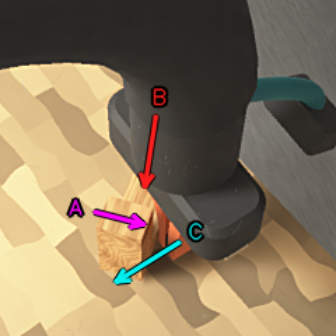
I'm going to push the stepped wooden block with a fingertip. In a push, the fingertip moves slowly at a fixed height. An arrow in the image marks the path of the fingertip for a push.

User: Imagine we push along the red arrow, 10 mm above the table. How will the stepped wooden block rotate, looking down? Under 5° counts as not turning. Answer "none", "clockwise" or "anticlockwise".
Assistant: none

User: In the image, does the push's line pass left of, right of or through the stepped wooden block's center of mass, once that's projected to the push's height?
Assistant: Through it

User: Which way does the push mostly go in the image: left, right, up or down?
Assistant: down

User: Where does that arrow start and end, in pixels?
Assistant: From [155, 116] to [144, 186]
